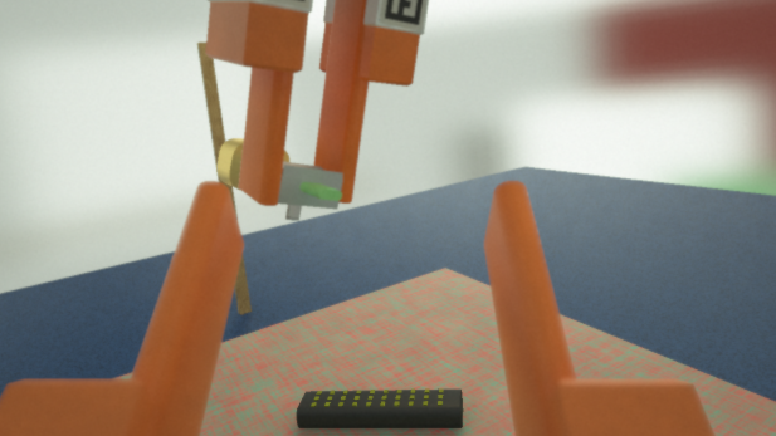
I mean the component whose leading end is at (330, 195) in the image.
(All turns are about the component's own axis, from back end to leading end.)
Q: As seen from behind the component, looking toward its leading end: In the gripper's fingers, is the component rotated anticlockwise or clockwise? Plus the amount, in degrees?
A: 6.7° anticlockwise

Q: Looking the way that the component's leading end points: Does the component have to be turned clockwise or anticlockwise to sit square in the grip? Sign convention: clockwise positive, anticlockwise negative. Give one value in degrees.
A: 6.7

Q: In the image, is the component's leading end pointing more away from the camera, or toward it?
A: Toward

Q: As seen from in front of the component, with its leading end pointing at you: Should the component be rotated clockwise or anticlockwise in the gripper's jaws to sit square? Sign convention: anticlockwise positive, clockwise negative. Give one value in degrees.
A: 6.7
